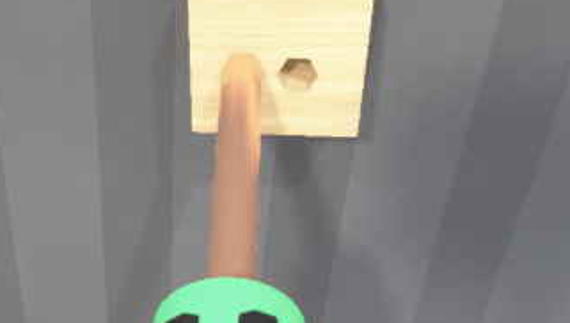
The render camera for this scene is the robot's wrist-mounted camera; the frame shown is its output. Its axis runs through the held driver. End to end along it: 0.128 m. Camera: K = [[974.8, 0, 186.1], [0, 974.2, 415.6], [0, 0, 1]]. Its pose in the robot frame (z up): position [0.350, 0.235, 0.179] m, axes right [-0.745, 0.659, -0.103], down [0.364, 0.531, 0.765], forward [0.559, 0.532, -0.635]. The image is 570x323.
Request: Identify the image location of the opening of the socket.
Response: [297, 75]
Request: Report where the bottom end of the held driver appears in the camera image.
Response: [241, 66]
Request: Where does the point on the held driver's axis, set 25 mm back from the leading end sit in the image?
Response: [238, 145]
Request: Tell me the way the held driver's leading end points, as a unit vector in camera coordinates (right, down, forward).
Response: [0.06, -0.81, 0.59]
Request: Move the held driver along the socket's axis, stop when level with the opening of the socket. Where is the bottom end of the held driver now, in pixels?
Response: [242, 61]
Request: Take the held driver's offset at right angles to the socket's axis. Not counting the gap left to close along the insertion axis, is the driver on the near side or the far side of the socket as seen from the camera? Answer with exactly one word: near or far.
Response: near
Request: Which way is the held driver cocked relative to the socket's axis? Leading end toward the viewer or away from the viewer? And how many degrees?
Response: 4 degrees toward
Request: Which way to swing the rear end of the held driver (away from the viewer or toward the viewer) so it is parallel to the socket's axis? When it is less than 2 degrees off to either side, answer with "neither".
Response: toward
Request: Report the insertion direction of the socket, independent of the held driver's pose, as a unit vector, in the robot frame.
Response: [0.00, 0.00, -1.00]
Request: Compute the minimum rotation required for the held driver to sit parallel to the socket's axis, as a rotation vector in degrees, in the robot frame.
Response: [4, -1, 0]
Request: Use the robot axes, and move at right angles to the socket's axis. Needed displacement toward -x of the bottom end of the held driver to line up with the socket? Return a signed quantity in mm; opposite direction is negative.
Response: +7.0
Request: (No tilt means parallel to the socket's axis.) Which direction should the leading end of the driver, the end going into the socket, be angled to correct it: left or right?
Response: right
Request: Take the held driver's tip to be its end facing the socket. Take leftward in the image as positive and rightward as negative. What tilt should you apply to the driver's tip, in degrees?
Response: -2°
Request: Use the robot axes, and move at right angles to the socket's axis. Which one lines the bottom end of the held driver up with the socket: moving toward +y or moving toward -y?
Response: +y
